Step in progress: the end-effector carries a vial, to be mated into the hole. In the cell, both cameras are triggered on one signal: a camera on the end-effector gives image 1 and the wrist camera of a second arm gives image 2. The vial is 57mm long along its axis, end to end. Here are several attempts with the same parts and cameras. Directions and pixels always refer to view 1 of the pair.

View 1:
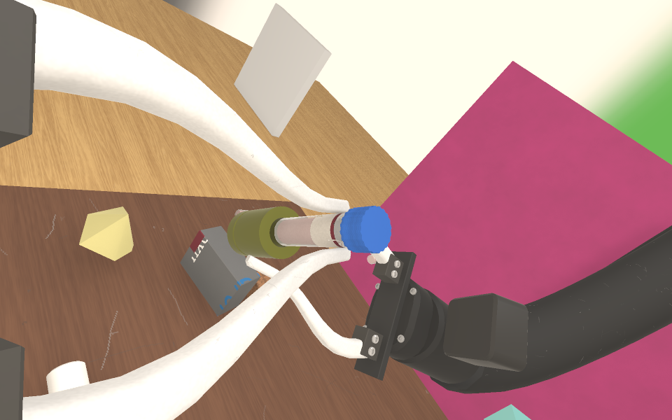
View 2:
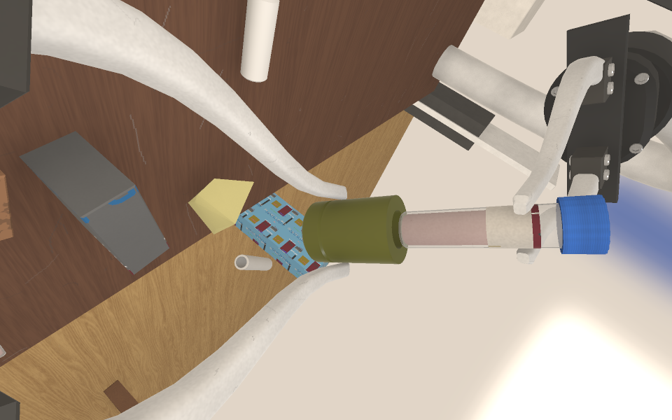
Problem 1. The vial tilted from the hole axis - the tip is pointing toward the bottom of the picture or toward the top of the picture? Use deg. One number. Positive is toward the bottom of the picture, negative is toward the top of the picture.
0

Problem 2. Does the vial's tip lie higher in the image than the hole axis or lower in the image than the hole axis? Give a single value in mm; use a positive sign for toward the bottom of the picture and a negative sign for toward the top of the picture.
-0.3

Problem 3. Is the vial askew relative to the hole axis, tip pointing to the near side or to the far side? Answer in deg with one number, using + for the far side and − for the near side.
0
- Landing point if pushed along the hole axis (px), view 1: [282, 231]

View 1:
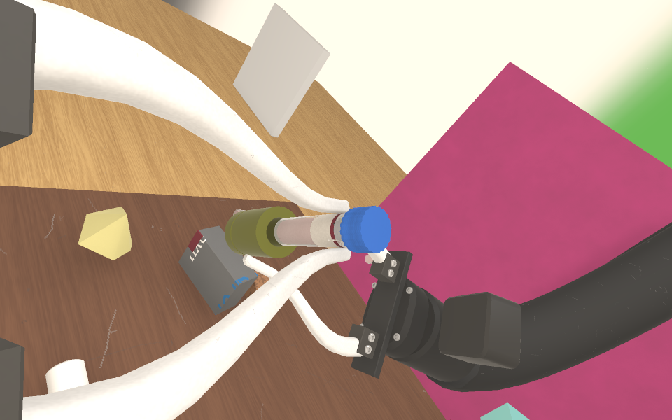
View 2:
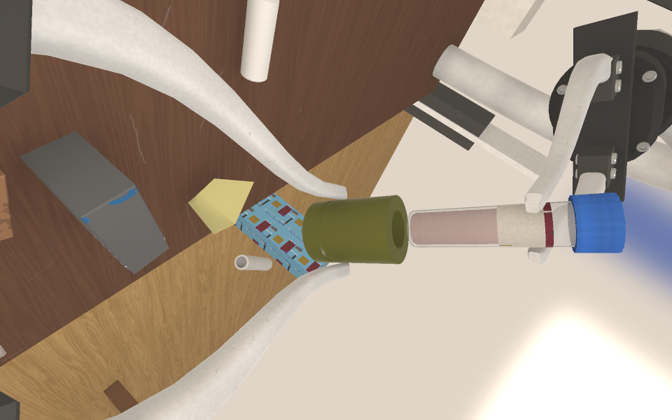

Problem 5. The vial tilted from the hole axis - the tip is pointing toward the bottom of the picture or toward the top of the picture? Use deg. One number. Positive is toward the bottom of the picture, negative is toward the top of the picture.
0

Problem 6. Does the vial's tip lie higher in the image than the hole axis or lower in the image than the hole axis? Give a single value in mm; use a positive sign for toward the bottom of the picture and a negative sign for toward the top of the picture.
0.0

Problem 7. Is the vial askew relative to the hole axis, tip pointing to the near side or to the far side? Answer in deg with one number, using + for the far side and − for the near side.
0
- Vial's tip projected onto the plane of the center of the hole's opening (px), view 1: [279, 232]

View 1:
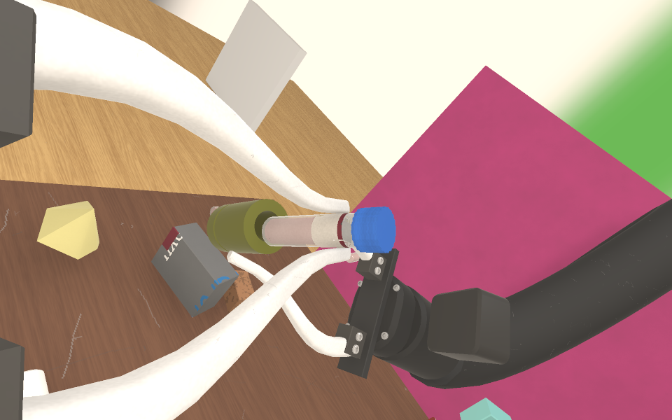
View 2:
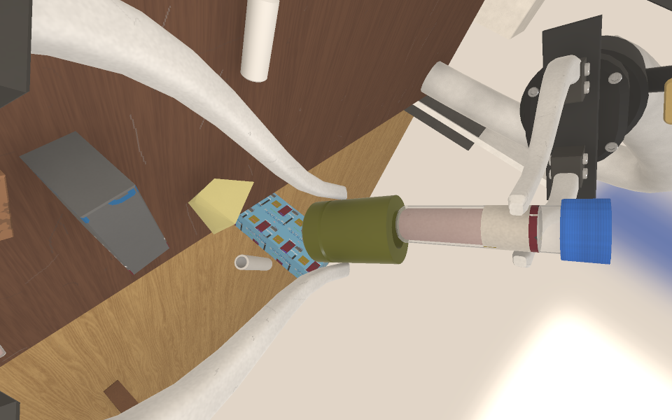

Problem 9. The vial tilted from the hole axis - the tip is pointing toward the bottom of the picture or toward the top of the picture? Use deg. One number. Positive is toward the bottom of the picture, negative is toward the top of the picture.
-1

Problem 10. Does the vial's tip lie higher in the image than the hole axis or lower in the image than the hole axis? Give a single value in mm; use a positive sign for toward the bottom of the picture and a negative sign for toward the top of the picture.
+2.4

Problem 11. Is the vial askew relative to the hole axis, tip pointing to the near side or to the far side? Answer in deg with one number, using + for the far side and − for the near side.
-9
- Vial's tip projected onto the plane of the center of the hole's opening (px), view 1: [268, 231]

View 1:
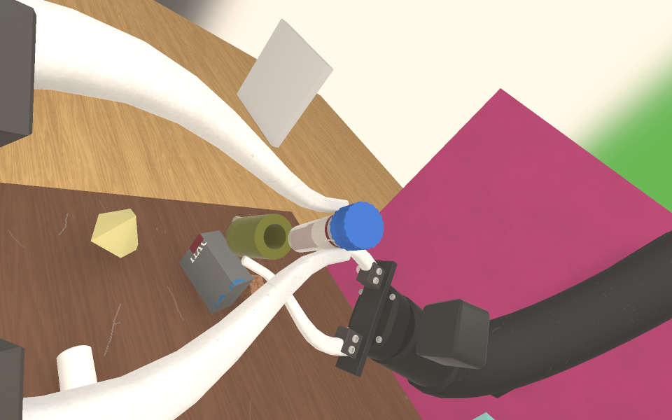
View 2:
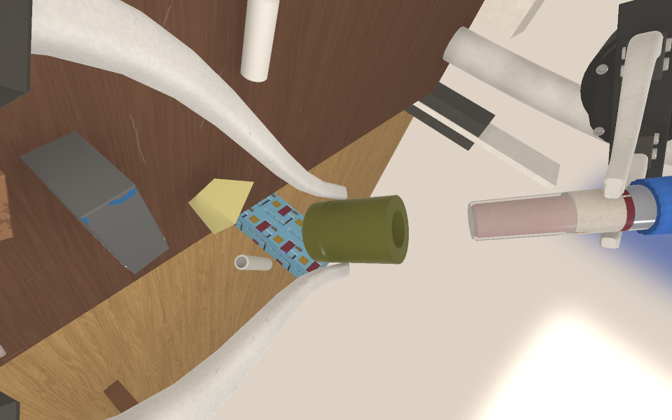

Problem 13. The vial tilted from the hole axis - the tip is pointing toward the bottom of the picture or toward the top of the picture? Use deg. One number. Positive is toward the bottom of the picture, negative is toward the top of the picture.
+5

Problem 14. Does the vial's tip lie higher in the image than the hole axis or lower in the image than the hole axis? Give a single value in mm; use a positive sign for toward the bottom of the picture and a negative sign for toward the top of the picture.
+1.3

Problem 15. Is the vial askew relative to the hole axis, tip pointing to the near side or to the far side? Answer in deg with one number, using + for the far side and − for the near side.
+14
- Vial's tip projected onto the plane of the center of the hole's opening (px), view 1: [272, 238]

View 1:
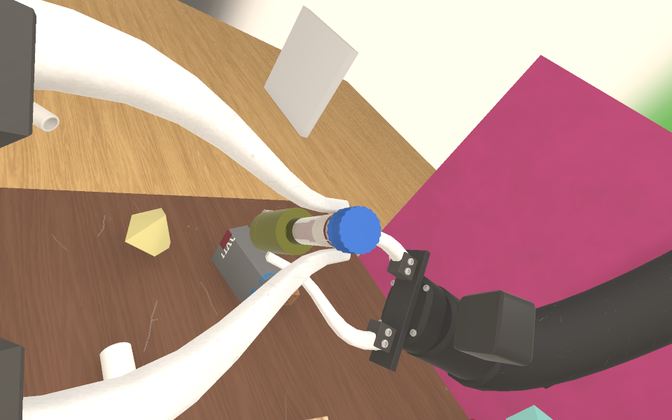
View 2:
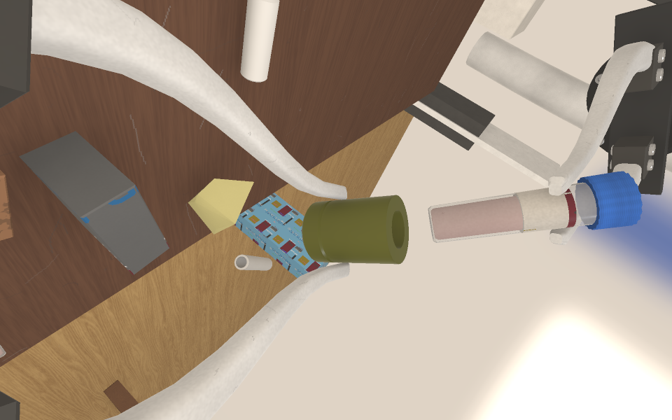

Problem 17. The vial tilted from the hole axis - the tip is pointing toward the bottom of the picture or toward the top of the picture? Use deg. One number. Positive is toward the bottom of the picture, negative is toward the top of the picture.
0

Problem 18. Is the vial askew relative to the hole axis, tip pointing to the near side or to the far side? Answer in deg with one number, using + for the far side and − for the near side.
+12
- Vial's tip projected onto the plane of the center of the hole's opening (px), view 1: [293, 231]
